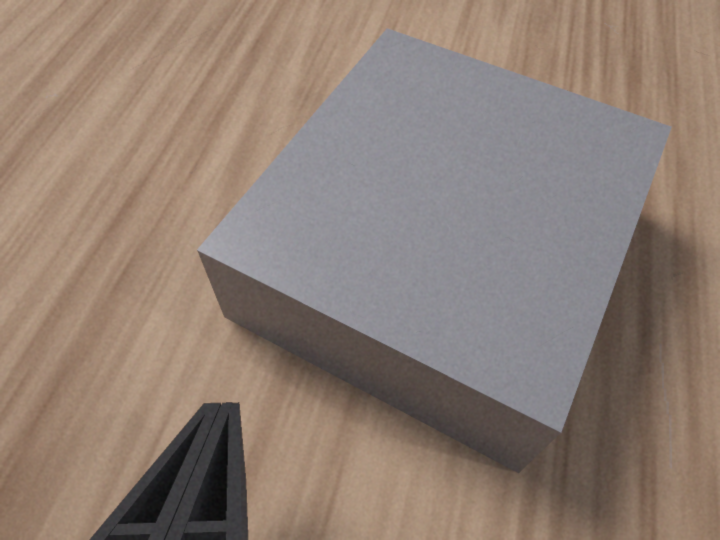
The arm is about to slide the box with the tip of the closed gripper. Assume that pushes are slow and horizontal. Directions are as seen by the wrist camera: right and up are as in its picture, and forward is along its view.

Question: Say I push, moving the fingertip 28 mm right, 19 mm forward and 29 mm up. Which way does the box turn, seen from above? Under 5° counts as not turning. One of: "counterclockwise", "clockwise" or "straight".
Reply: straight

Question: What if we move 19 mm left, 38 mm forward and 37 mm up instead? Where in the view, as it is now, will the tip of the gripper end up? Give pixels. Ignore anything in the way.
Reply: [182, 238]

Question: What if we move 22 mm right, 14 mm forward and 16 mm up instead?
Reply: [354, 339]

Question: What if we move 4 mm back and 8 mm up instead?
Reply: [220, 400]
